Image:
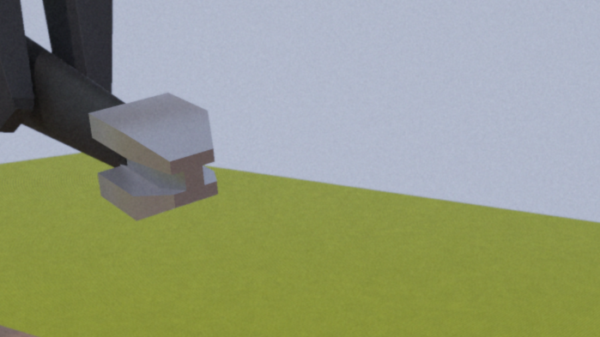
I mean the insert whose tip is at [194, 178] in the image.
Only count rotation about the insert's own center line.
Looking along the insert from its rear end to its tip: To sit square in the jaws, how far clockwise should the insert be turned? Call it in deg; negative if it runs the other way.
-17.1

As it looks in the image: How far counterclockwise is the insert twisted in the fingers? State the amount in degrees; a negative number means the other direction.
17.1

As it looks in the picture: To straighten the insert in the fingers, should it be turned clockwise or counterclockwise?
Clockwise
